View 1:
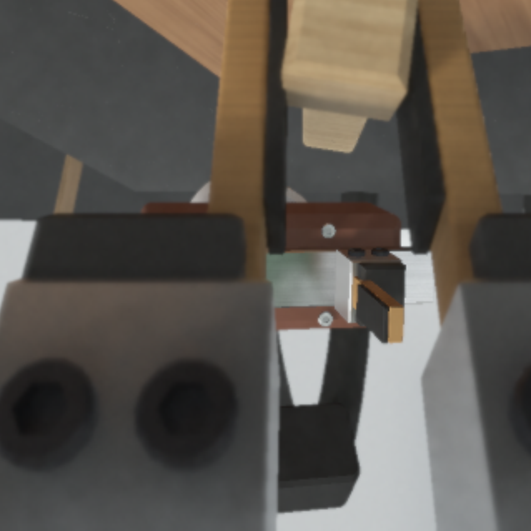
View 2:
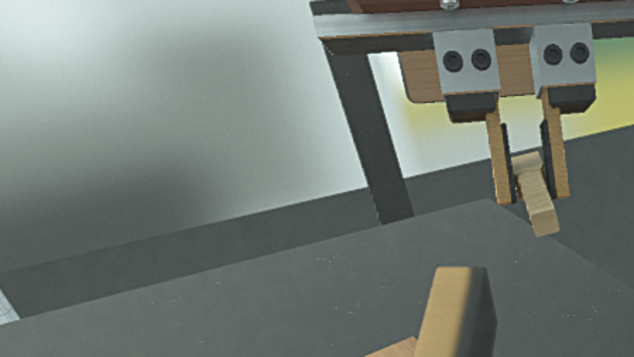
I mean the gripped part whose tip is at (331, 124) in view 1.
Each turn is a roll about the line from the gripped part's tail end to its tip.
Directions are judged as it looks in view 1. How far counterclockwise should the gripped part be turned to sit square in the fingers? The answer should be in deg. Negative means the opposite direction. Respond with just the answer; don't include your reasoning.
9
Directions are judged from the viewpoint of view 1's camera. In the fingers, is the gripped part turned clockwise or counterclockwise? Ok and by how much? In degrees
9 degrees clockwise
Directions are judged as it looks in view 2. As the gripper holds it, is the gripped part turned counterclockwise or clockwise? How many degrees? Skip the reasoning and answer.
9 degrees counterclockwise
